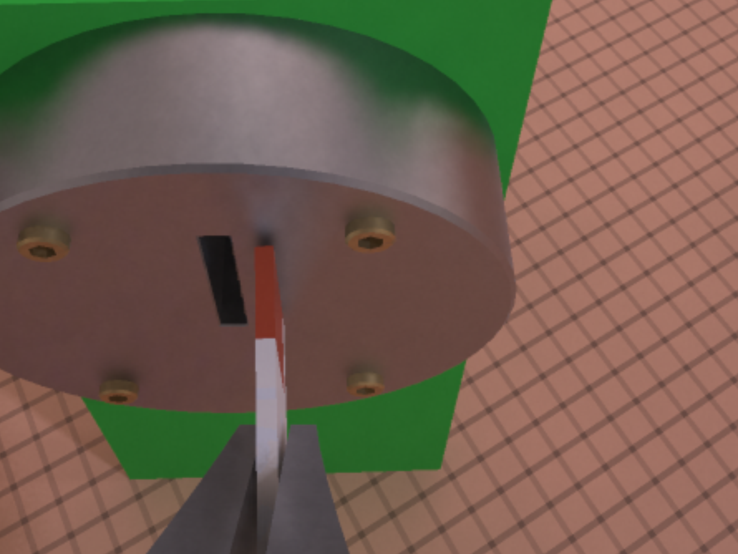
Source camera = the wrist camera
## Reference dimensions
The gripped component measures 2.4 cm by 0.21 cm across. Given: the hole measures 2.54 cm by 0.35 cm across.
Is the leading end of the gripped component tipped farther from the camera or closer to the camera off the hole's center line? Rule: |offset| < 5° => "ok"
ok
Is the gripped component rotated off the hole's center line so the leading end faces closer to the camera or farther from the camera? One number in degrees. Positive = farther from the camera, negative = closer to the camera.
-1
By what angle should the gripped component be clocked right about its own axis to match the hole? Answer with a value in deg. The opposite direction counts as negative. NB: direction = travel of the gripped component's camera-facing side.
0
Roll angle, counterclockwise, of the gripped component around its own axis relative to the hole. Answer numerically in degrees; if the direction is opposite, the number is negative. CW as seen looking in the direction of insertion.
0
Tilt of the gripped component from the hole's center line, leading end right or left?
Left
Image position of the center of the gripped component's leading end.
[270, 287]
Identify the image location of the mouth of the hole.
[224, 284]
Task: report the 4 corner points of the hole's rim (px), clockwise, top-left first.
[198, 237], [229, 236], [246, 325], [220, 326]
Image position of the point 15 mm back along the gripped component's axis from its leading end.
[272, 414]
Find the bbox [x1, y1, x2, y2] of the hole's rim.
[198, 236, 246, 326]
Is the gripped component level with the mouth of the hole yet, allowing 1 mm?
Yes
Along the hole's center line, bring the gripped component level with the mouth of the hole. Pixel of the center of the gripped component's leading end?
[270, 283]
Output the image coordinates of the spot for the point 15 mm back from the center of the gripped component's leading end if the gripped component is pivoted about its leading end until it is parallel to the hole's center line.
[267, 414]
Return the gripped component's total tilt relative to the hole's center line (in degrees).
3
